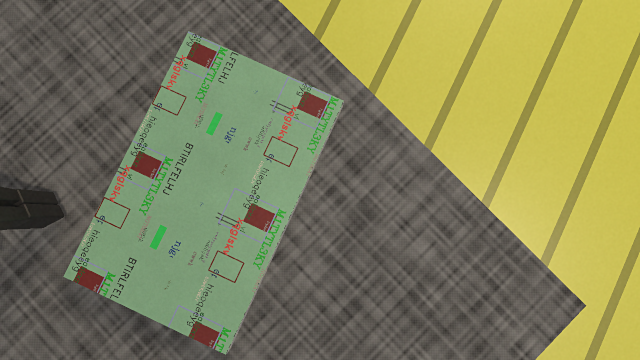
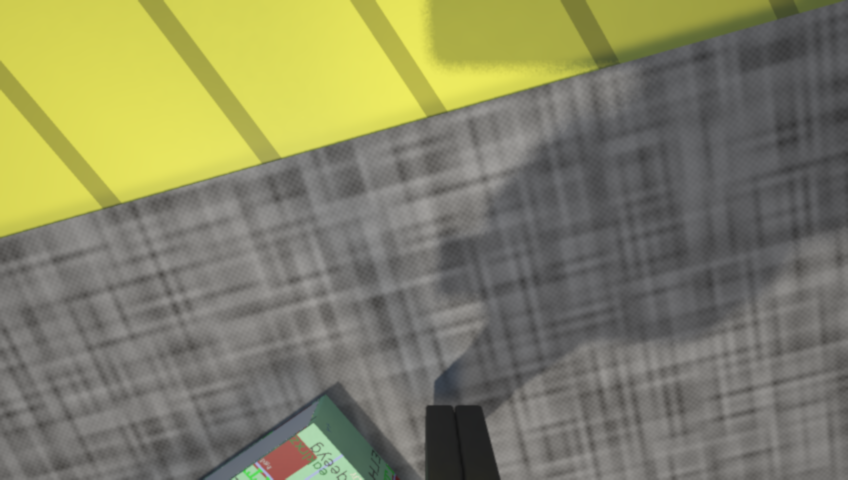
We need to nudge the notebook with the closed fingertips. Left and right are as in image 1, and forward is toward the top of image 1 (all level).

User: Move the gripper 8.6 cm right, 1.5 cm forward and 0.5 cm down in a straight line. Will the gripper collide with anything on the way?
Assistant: Yes
